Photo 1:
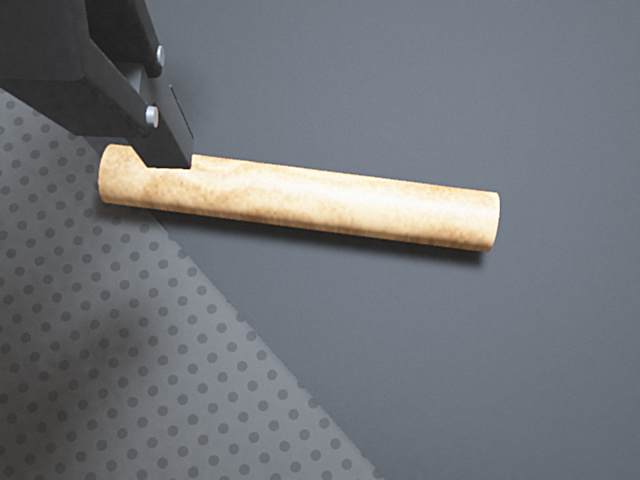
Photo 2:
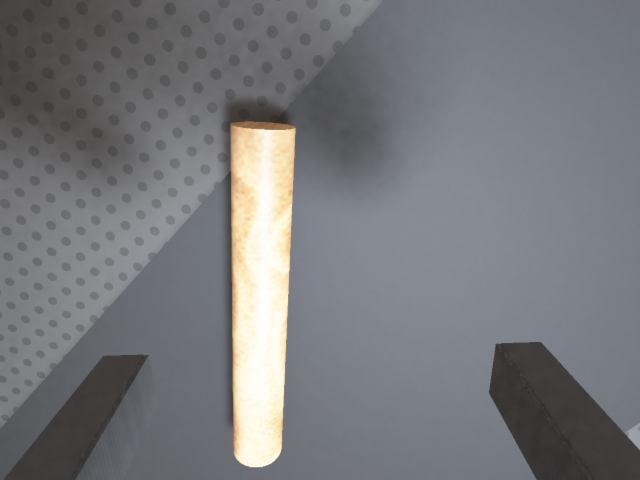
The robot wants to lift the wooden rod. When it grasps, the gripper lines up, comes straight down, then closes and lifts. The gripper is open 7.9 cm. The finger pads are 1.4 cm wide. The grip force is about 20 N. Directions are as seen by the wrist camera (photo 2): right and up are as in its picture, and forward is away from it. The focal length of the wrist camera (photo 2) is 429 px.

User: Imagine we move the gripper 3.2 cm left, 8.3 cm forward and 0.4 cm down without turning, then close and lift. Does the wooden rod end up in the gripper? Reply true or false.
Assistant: false

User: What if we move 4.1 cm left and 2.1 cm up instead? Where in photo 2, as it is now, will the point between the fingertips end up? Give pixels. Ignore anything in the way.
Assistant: [148, 285]

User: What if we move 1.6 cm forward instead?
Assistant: [322, 356]
